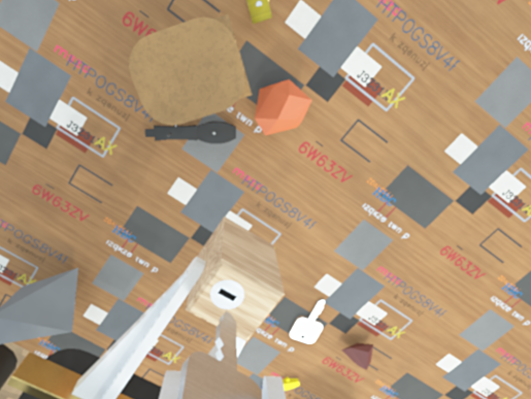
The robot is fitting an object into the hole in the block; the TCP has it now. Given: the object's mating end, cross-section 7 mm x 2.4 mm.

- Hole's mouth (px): (227, 294)
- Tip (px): (226, 314)
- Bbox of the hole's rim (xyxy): [217, 287, 237, 301]
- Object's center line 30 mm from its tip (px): (224, 384)
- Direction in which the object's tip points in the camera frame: [-0.01, -0.31, 0.95]
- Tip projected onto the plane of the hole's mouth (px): (227, 294)

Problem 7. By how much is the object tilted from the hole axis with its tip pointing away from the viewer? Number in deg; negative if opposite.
0
